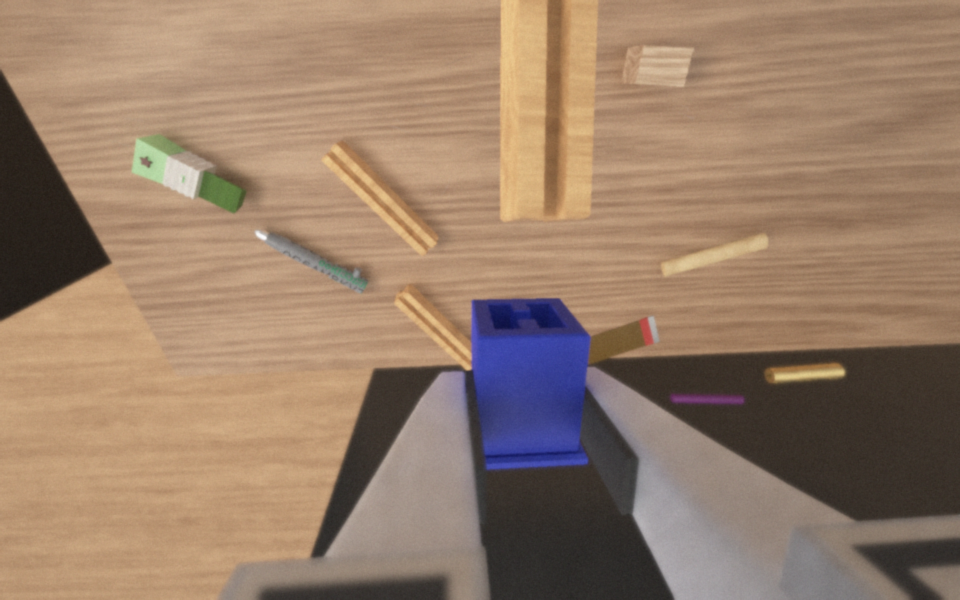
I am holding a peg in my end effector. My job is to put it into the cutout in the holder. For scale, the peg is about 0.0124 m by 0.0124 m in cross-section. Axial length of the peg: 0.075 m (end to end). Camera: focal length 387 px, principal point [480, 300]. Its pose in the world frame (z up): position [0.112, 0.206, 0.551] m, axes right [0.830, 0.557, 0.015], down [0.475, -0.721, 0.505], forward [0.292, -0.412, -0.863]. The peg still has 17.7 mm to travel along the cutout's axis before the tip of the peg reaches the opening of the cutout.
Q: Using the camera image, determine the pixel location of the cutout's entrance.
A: [524, 314]

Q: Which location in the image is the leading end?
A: [542, 220]

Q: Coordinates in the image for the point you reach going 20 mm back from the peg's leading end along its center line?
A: [544, 101]

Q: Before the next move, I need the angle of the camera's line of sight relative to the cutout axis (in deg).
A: 69

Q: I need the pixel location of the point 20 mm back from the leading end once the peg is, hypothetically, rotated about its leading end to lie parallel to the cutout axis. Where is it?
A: [549, 95]

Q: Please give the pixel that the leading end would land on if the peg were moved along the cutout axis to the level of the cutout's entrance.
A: [536, 312]

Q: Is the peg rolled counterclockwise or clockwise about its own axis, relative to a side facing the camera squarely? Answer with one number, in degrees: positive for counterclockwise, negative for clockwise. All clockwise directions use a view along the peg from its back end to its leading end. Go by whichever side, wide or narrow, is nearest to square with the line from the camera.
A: 19

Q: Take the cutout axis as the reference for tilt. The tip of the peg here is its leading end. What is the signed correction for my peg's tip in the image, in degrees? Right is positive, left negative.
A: -2°

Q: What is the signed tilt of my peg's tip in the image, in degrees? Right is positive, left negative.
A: 2°

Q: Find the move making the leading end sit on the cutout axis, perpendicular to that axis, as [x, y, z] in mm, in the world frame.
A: [-2.2, -1.2, 1.0]

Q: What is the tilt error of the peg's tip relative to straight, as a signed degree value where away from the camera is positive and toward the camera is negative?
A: -11°

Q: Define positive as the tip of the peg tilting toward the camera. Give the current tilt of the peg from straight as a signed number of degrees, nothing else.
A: 11

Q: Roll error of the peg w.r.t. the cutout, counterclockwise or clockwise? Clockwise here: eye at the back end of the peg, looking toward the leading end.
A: counterclockwise

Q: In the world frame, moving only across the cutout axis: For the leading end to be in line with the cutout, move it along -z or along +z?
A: +z

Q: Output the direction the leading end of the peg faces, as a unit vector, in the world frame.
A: [0.52, -0.77, 0.37]

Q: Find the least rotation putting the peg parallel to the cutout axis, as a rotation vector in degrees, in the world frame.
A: [9, 6, 0]

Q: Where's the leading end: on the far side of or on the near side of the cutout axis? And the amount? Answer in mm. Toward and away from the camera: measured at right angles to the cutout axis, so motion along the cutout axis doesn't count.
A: 1.4 mm to the far side

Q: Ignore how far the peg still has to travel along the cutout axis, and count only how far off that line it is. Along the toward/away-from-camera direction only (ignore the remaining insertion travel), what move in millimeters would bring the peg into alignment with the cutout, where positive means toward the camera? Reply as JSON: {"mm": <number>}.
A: {"mm": 1.4}
